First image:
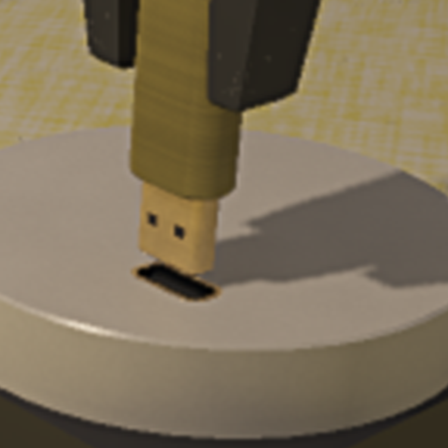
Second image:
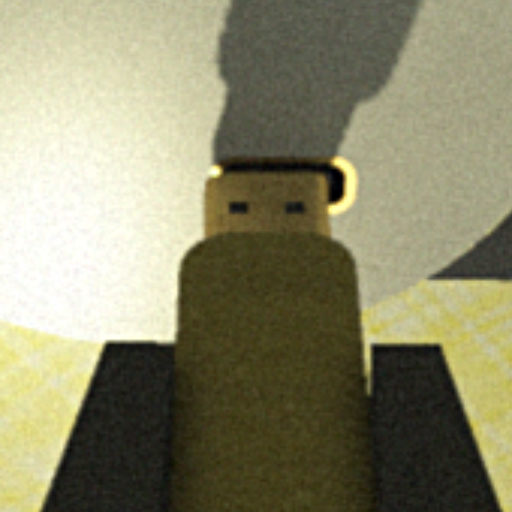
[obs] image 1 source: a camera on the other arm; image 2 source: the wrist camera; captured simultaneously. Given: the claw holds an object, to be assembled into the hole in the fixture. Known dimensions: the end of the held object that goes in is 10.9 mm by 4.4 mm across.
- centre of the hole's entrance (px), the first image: (176, 281)
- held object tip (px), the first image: (175, 258)
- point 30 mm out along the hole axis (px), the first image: (191, 55)
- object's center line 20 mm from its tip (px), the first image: (187, 110)
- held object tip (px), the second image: (265, 191)
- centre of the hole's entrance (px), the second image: (283, 184)
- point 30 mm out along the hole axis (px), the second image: (283, 426)
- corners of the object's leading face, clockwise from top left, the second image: (203, 171), (327, 171), (326, 210), (204, 211)
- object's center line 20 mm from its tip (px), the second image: (269, 347)
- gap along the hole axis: 2.4 mm
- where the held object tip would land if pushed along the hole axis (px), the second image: (266, 174)
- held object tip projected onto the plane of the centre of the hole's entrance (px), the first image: (173, 275)
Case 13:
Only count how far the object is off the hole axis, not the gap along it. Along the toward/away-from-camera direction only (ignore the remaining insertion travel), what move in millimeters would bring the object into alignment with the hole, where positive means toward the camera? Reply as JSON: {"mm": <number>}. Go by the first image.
{"mm": 1.9}
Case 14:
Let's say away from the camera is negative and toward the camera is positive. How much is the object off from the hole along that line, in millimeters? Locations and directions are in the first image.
-1.9 mm
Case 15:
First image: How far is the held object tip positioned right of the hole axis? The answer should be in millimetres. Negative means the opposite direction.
-0.4
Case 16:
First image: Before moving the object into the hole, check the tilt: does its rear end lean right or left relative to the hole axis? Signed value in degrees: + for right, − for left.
1
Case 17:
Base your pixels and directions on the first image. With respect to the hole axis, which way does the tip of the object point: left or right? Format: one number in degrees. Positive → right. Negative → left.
-1
